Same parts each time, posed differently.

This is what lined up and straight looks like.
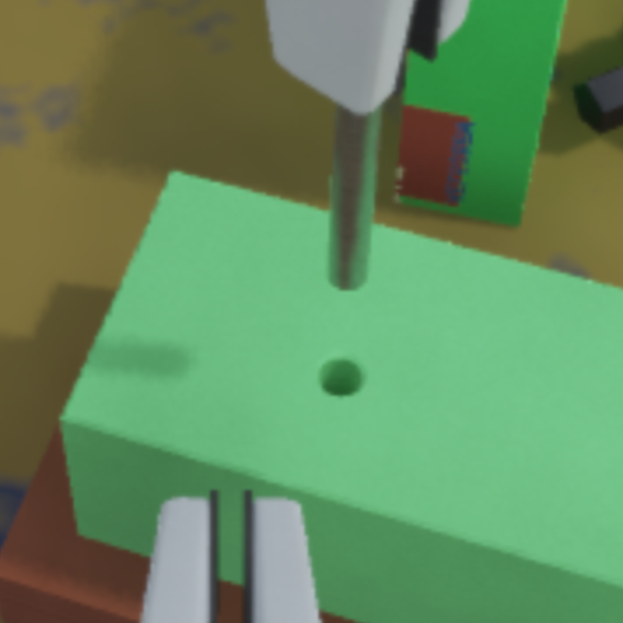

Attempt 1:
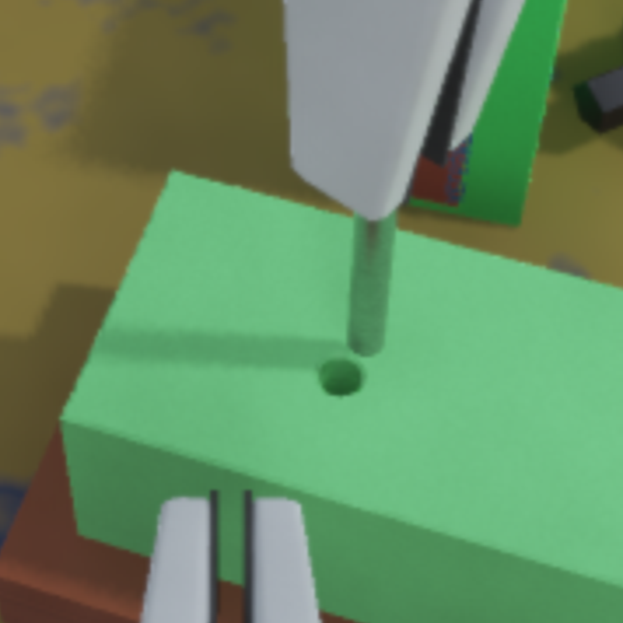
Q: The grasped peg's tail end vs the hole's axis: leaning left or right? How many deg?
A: 0°

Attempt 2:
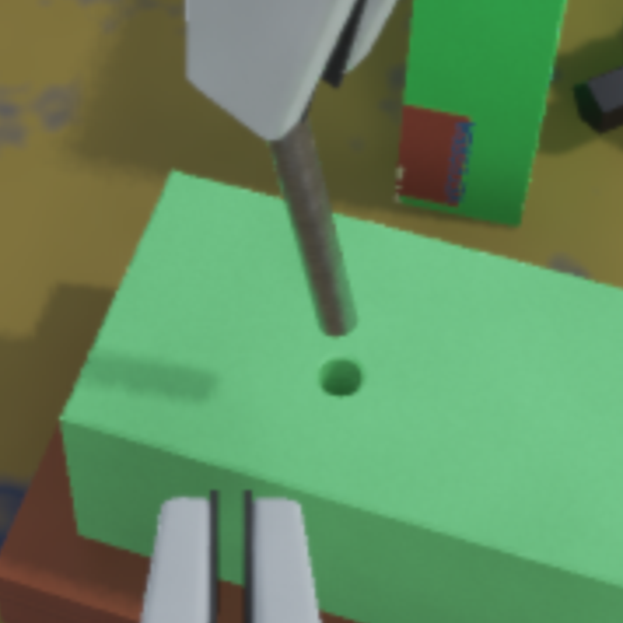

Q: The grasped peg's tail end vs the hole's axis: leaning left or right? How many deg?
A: left, 12°

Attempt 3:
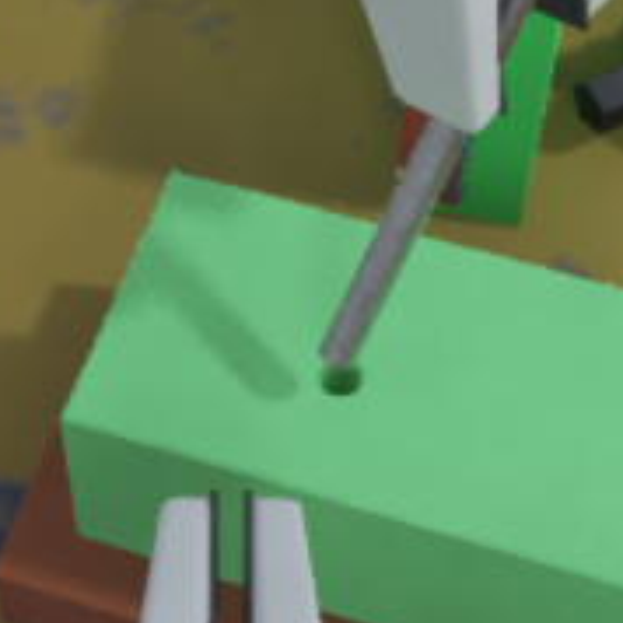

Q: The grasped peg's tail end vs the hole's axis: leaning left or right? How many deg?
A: right, 20°

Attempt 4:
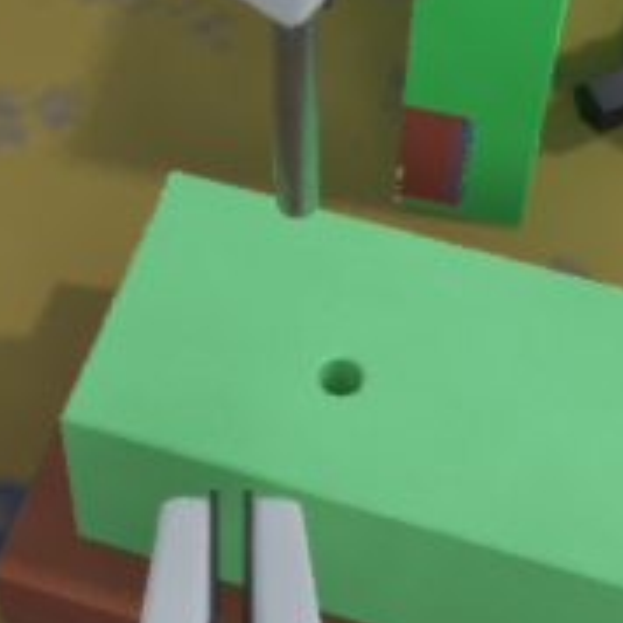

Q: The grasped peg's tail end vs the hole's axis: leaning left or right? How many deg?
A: left, 1°

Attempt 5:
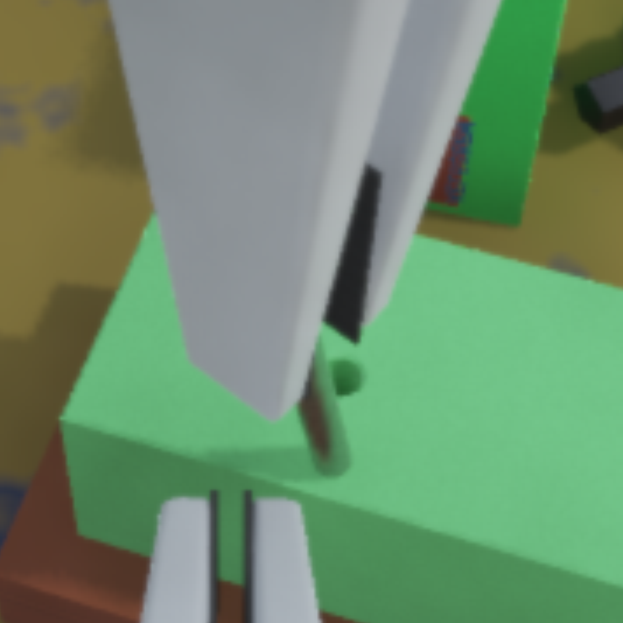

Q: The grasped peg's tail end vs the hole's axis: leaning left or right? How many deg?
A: left, 7°

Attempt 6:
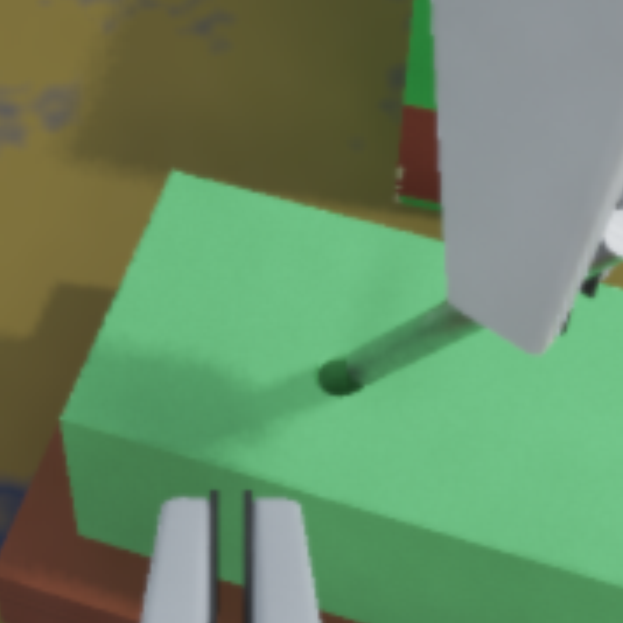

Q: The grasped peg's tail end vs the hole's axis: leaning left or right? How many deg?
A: right, 24°

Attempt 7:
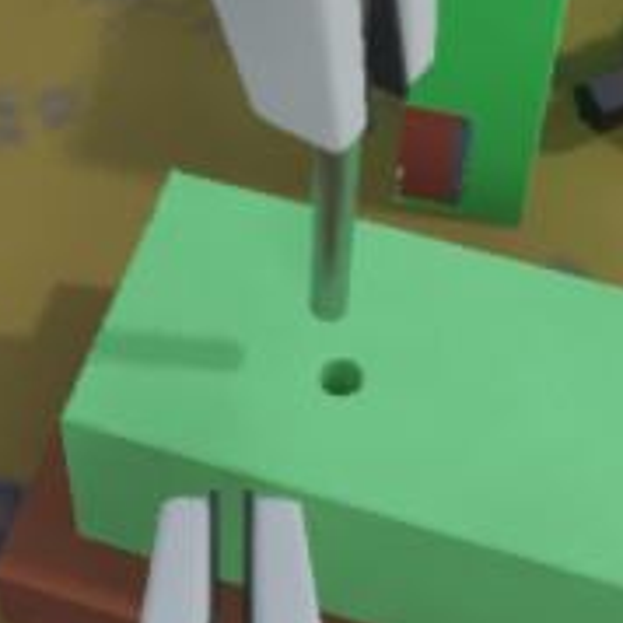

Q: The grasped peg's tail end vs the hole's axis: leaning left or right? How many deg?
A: 0°
